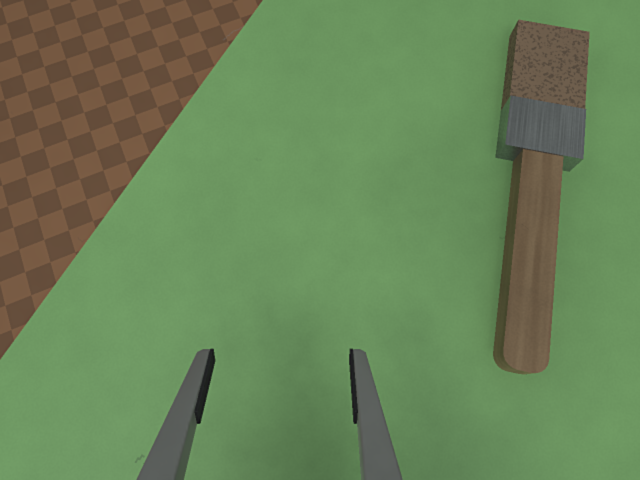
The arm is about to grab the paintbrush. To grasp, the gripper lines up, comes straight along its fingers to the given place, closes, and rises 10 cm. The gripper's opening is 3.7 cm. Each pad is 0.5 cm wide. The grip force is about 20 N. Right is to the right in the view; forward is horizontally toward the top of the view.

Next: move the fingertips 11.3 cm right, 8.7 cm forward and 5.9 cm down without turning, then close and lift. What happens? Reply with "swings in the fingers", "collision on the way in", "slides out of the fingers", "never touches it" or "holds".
holds

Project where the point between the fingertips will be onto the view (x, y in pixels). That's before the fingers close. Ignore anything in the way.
(550, 164)

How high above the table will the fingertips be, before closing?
1.2 cm

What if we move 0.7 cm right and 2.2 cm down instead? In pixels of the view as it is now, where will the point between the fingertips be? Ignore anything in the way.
(309, 359)

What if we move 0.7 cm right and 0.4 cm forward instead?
(309, 340)

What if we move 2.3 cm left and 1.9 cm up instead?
(181, 347)

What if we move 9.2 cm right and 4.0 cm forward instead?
(591, 217)

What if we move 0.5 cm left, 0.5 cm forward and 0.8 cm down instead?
(268, 337)

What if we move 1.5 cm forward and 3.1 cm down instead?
(289, 316)

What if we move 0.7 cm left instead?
(257, 354)
